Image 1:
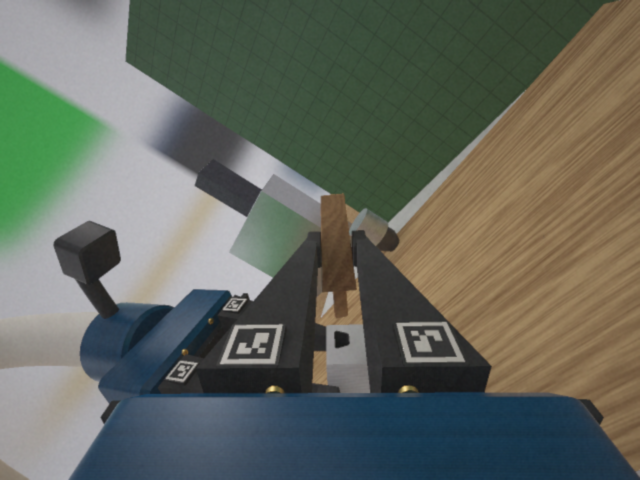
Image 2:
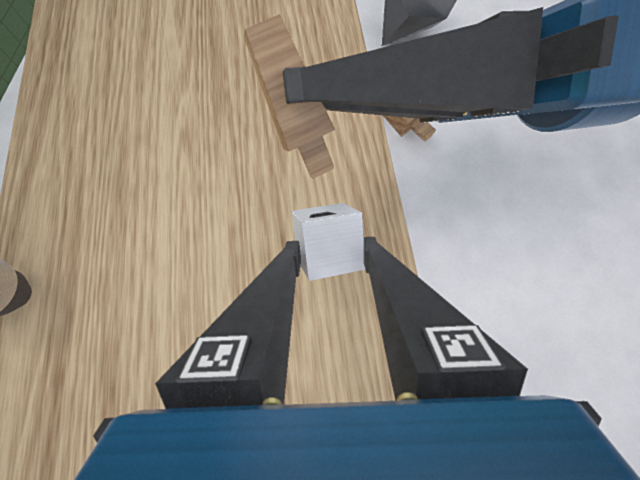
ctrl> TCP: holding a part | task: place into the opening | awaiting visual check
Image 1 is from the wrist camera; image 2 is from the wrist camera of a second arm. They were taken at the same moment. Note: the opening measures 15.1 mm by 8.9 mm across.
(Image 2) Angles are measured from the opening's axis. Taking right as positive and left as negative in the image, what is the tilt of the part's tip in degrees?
17°

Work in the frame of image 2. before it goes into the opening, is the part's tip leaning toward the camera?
no

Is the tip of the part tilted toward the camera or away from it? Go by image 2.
away

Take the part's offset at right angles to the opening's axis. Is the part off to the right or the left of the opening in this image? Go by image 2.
The right
